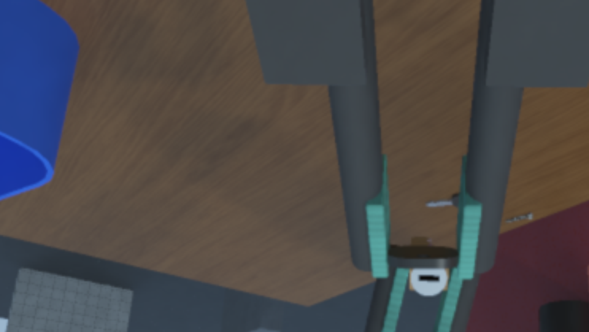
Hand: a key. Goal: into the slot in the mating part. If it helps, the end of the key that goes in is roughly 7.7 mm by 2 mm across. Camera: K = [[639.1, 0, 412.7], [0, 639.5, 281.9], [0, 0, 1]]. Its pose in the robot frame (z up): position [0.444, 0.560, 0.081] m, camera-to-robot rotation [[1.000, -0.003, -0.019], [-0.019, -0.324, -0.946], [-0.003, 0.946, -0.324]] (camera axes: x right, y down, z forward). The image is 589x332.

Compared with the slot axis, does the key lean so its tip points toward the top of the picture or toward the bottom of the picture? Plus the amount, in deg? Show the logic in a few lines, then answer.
Tip at (422, 239)
30 mm back along its center line: (422, 256)
If it were straight, that would be at (421, 256)
The difference has a component of 0.3 px toward the top of the picture
At about 3.25 px/mm, that's 0.3 / 3.25 = 0.1 mm
Its rear end leans asin(0.1 / 30) = 0° that way
Answer: 0°
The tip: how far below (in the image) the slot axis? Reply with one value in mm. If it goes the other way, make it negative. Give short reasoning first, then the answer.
Tip at (422, 239), slot at (428, 278)
Gap along the axis ≈ 17.6 mm
Pushed straight in, it lands at (422, 231)
Its miss has a component of 47.3 px toward the top of the picture
Scale that way ≈ 2.6 px/mm
Offset = 47.3 / 2.6 = 18.2 mm
Answer: -18.2
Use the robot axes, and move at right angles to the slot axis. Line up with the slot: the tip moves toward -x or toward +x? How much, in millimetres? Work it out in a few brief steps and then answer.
Move to the right ≈ 2.5 mm, along [1.00, 0.00, 0.01]
Move toward the bottom of the picture ≈ 18.2 mm, along [-0.01, -0.54, 0.84]
x: 2.5 × 1.0 + 18.2 × -0.01 = 2.3 mm
Answer: +x, 2.3 mm
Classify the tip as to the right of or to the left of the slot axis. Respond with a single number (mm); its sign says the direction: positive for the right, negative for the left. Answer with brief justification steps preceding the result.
Tip at (422, 239), slot at (428, 278)
Gap along the axis ≈ 17.6 mm
Pushed straight in, it lands at (422, 231)
Its miss has a component of 6.6 px to the left
Scale that way ≈ 2.65 px/mm
Offset = 6.6 / 2.65 = 2.5 mm
Answer: -2.5
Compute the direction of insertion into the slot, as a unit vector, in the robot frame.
[0.00, -0.84, -0.54]
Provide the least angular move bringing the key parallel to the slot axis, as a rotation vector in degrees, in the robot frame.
[0, 0, 1]
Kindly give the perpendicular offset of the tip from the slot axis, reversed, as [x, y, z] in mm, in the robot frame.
[2.3, -9.9, 15.3]
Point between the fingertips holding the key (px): (423, 252)
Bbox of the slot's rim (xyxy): [417, 274, 439, 281]
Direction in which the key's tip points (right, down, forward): [0.01, -0.24, 0.97]
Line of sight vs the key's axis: 10°
